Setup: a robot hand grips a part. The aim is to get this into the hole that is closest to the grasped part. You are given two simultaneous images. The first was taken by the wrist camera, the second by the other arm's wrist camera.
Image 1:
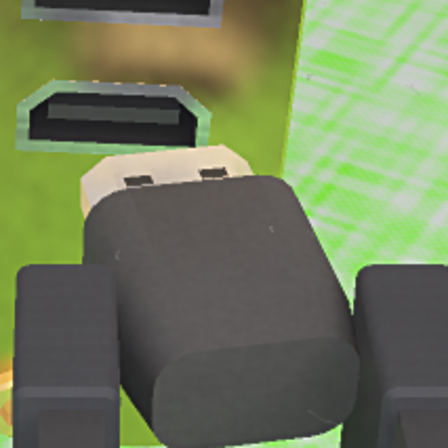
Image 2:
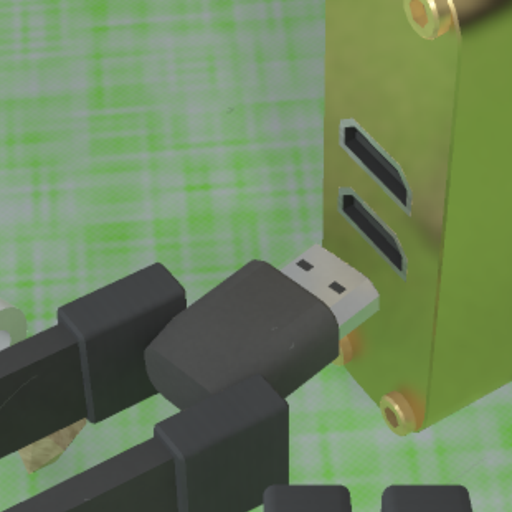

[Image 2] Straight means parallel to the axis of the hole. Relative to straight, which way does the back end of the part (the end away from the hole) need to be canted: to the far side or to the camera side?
Far side
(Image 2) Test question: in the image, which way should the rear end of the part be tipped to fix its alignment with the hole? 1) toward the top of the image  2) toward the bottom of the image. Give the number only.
1
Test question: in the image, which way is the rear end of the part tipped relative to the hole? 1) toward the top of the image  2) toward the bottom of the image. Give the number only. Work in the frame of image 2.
2
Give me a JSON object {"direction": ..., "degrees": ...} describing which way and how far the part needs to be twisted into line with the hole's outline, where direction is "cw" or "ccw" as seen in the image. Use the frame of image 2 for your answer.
{"direction": "cw", "degrees": 3}
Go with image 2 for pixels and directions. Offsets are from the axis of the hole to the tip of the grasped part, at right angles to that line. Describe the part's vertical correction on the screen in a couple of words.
Move it up
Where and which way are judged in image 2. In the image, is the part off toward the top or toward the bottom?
Bottom
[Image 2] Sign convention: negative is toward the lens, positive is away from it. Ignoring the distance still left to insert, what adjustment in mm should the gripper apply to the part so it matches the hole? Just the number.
2.1
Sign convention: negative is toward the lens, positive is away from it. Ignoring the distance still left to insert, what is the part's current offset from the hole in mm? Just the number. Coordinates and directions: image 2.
-2.1
